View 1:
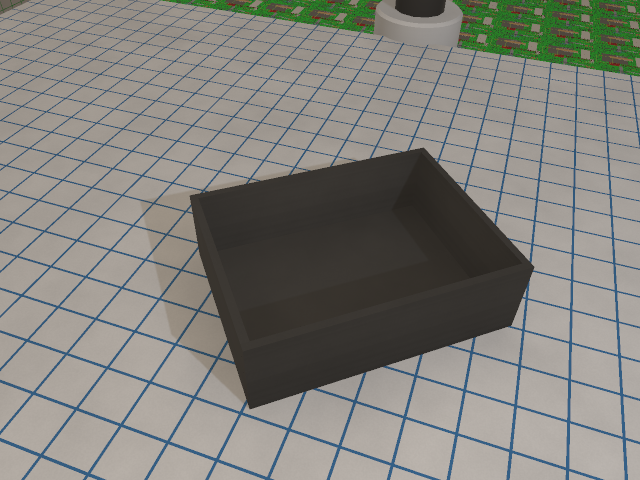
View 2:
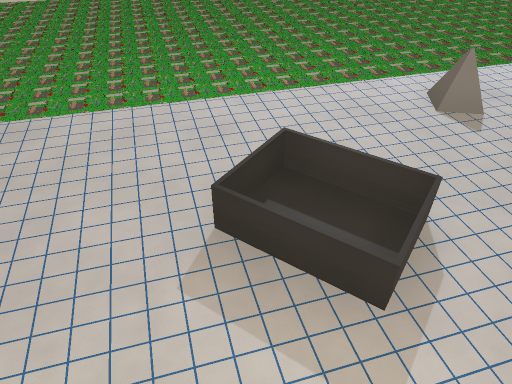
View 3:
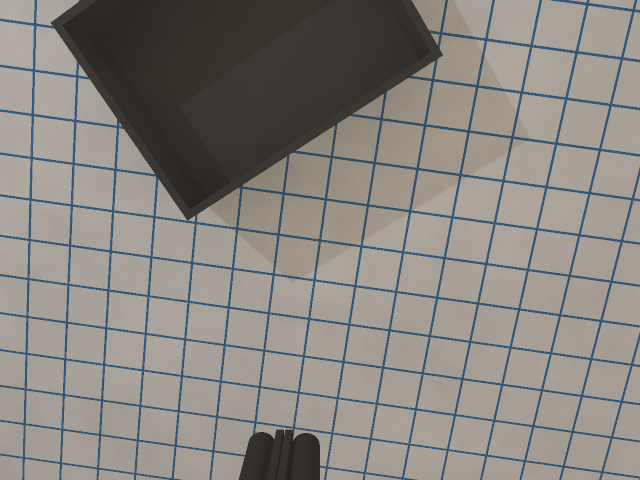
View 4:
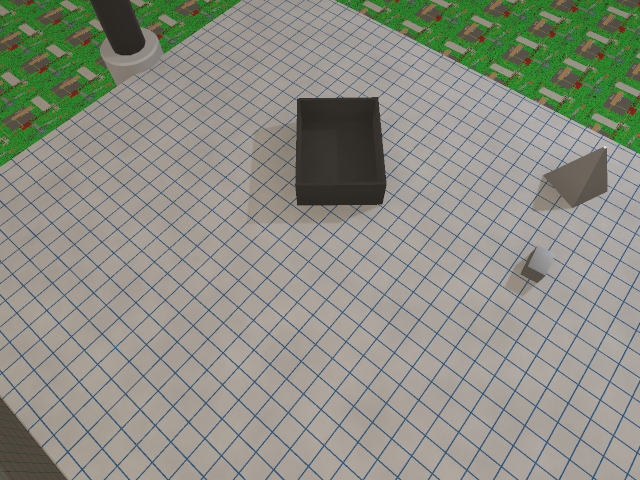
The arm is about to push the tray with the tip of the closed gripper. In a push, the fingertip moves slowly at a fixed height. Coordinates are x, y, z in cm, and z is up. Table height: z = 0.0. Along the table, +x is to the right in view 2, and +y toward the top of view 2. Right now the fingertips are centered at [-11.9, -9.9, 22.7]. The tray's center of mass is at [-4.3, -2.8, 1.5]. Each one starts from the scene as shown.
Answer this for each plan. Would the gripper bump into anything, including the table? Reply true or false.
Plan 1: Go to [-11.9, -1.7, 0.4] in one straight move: true
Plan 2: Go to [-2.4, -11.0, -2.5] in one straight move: true
